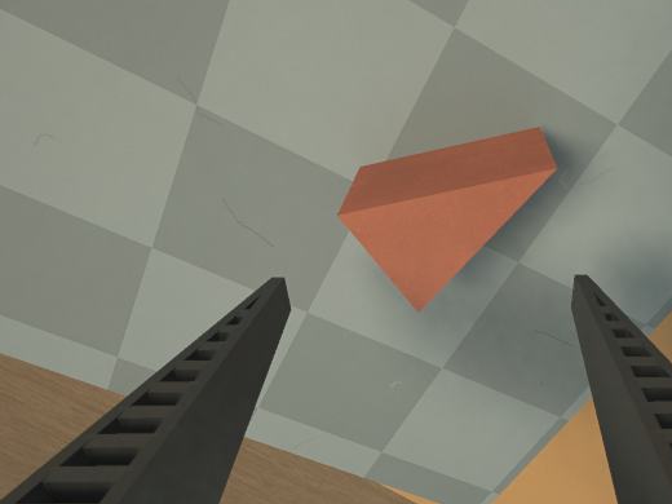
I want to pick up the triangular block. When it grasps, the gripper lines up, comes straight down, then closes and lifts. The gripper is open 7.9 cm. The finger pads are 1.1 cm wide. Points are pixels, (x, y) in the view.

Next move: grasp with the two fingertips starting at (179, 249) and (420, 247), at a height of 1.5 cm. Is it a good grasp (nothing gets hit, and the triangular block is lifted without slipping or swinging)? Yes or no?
No
